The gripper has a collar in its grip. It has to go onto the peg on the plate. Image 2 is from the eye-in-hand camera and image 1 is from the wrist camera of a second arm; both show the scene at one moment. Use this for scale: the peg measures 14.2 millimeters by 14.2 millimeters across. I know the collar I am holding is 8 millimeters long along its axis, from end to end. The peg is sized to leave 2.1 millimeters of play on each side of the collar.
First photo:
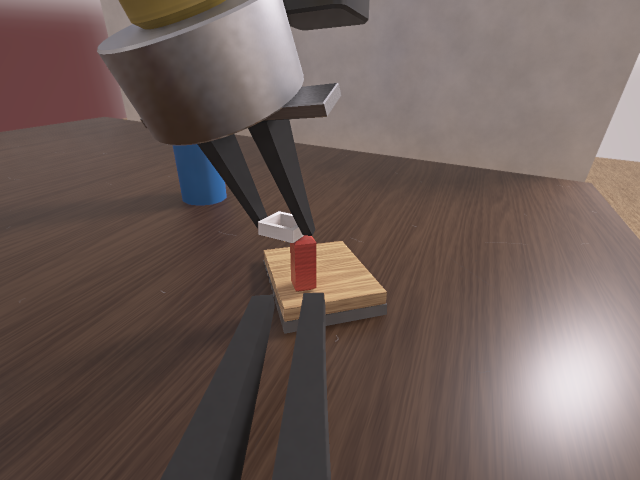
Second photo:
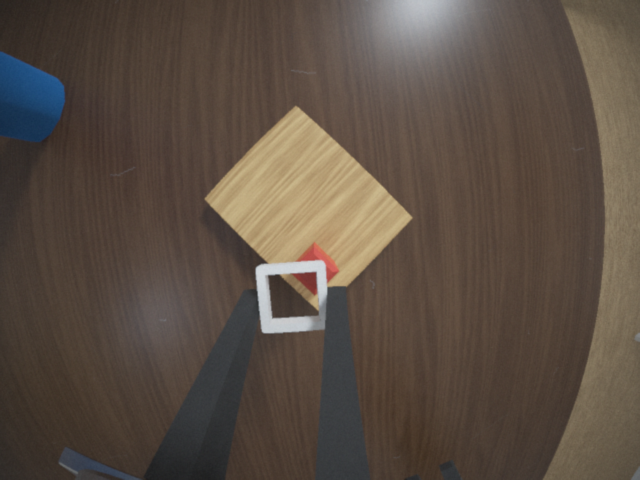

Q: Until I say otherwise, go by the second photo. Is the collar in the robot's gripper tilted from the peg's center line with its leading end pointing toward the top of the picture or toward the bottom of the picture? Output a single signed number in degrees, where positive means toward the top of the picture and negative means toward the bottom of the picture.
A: -2

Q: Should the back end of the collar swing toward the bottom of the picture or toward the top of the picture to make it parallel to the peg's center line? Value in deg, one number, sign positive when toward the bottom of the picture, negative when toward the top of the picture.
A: 2

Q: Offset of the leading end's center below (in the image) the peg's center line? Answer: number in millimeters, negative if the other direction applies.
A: 7.9

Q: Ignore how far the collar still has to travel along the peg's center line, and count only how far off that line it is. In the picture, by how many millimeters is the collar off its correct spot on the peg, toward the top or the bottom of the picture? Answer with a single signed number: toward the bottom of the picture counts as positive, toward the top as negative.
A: +7.9 mm
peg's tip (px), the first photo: (302, 236)
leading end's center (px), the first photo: (285, 232)
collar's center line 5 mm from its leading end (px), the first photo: (285, 225)
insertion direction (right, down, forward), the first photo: [-0.01, 0.91, 0.41]
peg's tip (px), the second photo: (314, 272)
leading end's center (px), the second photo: (293, 294)
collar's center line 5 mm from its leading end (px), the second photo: (293, 296)
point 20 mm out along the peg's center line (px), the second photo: (314, 281)
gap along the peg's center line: 4.2 mm
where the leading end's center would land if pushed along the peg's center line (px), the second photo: (294, 291)
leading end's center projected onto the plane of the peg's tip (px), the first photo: (285, 238)
